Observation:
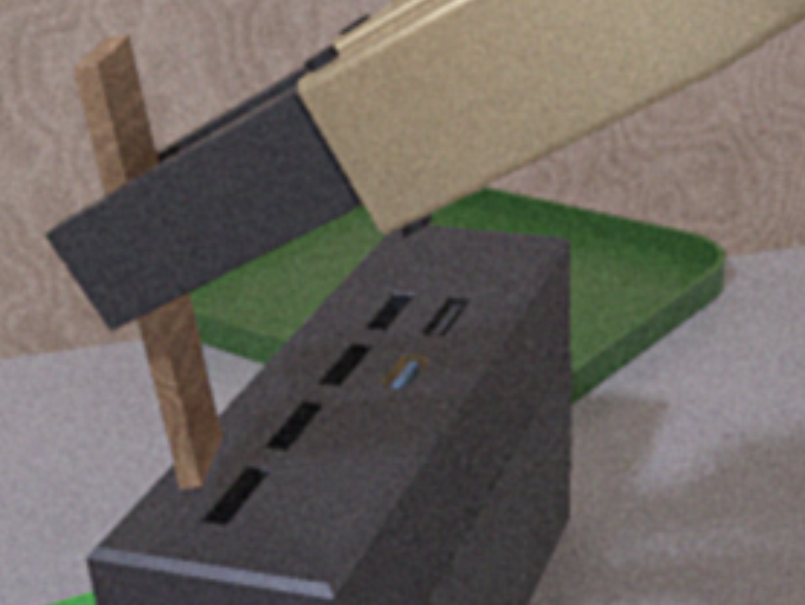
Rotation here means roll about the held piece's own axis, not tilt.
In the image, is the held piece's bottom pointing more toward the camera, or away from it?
away
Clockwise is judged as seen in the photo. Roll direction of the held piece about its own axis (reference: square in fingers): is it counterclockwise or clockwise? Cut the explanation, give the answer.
counterclockwise
